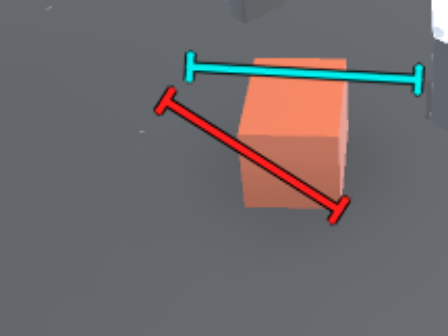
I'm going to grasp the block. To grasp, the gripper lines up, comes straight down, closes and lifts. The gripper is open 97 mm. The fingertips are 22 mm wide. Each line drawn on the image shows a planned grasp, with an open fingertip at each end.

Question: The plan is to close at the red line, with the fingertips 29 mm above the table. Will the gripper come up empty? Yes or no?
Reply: Yes
